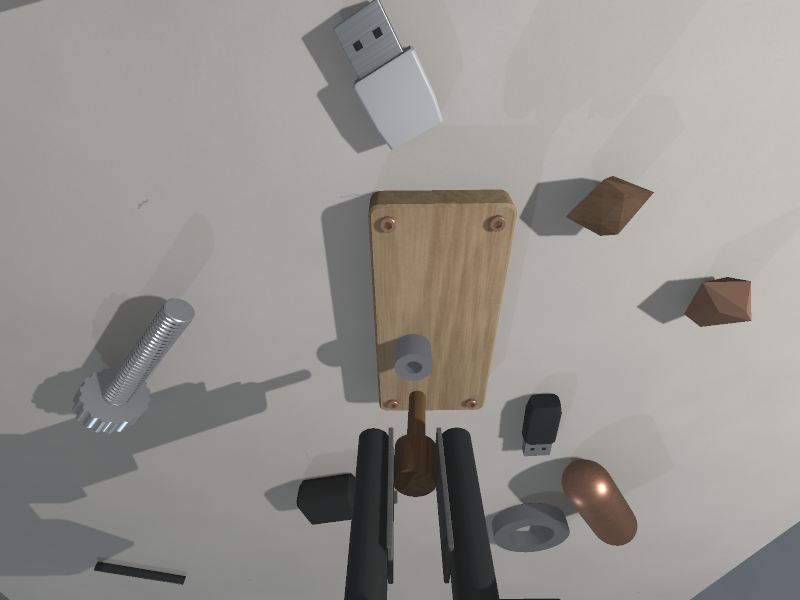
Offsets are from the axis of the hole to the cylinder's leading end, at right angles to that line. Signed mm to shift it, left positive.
0.8 mm
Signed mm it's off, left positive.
-0.8 mm
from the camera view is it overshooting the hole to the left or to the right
to the right
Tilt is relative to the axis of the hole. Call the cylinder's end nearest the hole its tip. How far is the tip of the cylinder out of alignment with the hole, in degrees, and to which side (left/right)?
4 degrees, right
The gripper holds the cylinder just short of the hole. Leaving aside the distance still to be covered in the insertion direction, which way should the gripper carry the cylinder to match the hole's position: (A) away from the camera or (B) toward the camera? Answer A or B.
B
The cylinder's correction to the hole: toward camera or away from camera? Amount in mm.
Toward camera, 4.3 mm.
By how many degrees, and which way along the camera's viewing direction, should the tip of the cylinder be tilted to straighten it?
5° toward the camera
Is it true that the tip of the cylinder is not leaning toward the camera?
Yes
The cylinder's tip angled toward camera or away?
away
